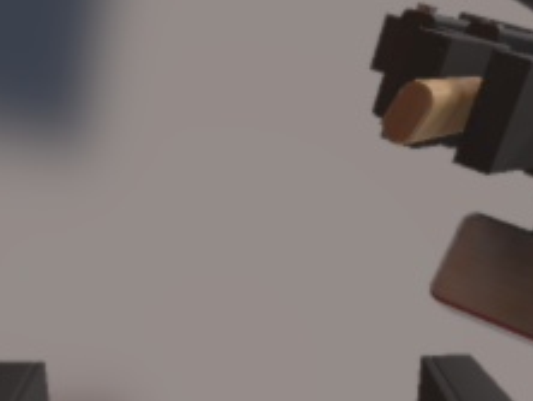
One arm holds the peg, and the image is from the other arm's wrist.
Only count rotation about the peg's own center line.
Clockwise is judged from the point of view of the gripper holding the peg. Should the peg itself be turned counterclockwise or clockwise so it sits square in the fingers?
Clockwise
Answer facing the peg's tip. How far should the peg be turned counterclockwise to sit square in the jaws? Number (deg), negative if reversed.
17
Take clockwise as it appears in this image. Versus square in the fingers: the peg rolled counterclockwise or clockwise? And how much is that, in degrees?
17 degrees clockwise
